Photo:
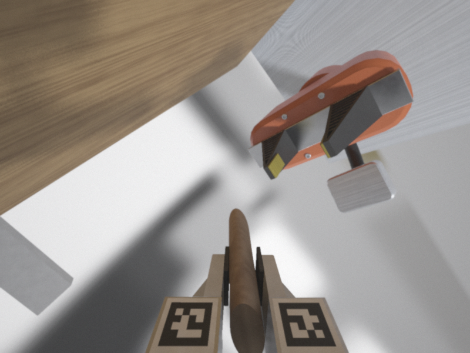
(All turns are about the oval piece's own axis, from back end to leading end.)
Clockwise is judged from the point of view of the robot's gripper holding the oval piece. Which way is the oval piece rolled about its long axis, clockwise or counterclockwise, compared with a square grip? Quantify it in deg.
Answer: Counterclockwise, 9°

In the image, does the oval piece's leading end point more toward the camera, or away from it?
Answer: Away

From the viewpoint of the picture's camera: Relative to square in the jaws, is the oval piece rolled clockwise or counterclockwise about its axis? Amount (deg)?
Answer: Counterclockwise, 9°
